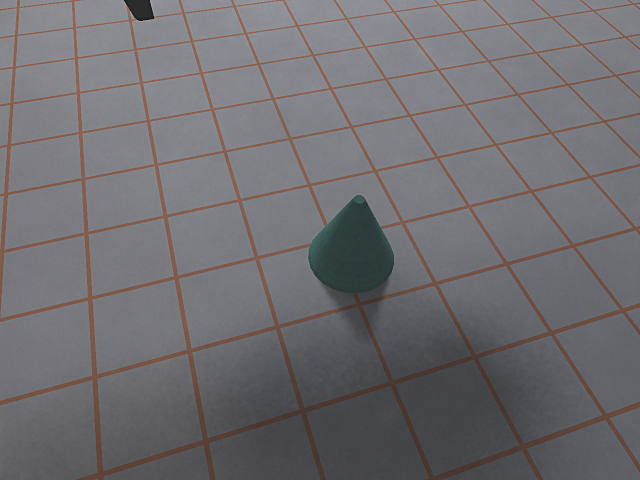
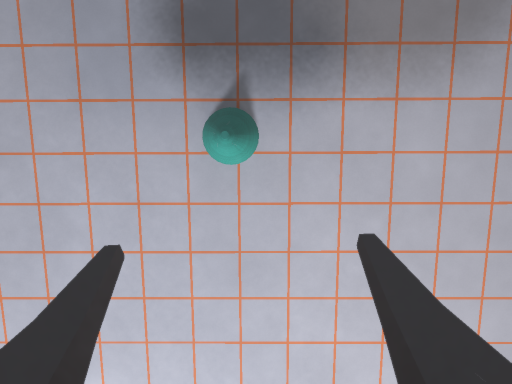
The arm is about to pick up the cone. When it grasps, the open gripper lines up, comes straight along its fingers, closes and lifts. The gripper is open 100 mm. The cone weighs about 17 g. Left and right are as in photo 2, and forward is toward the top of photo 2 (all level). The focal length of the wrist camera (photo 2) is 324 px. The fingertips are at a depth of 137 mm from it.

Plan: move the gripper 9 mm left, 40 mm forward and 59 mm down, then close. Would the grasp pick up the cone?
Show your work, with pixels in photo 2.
Open fingertips: [144, 151] and [314, 142]
Their height above the table: 41 mm
Way in: clear.
Between the pads: nothing. They close 3 mm short of it.
Answer: No.
